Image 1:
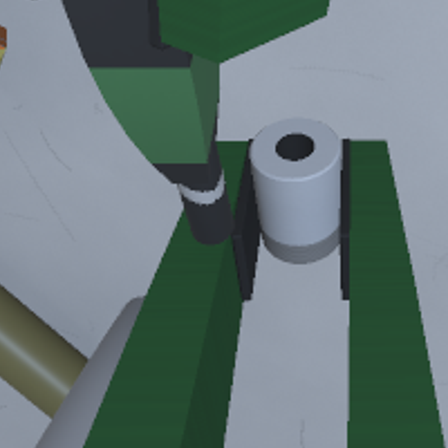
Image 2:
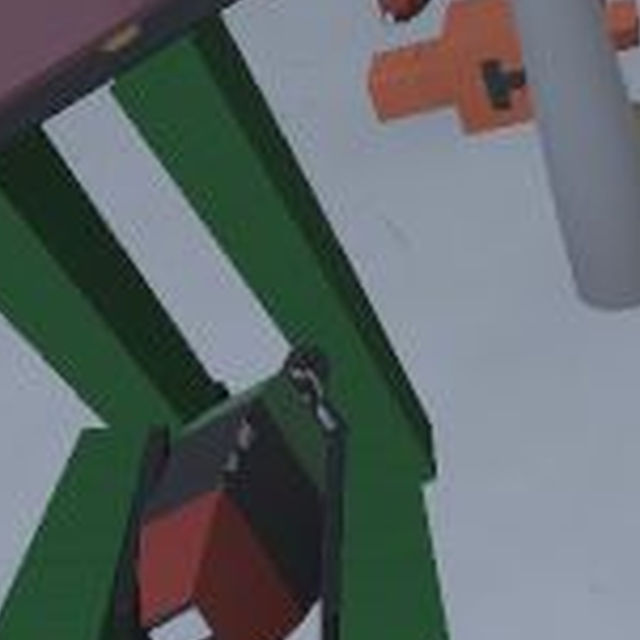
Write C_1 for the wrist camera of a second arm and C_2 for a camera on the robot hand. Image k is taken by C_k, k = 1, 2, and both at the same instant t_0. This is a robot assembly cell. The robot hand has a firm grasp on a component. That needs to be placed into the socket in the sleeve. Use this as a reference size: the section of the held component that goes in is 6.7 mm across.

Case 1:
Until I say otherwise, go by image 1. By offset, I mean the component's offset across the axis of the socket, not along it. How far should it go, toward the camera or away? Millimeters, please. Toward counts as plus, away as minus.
-17.2 mm
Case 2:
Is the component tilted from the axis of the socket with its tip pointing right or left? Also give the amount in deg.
right, 1 deg
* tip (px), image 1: [213, 227]
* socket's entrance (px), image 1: [295, 146]
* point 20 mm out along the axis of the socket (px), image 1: [287, 58]
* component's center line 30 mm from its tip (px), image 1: [177, 95]
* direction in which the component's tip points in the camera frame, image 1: [0.00, 0.69, 0.72]
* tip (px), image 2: [307, 366]
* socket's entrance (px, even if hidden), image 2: [313, 505]
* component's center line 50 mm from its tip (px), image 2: [250, 508]
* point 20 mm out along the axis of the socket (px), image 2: [305, 576]
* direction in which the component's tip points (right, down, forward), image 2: [0.08, -0.32, 0.94]
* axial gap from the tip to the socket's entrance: 2.0 mm
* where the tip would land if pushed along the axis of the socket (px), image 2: [308, 361]
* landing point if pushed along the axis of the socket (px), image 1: [214, 235]
